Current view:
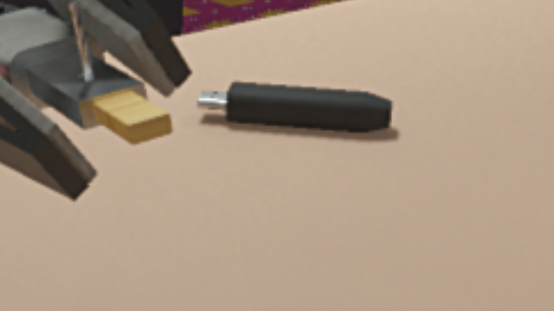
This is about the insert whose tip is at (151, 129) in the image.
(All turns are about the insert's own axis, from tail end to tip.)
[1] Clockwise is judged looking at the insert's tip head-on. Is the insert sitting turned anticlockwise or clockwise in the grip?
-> clockwise
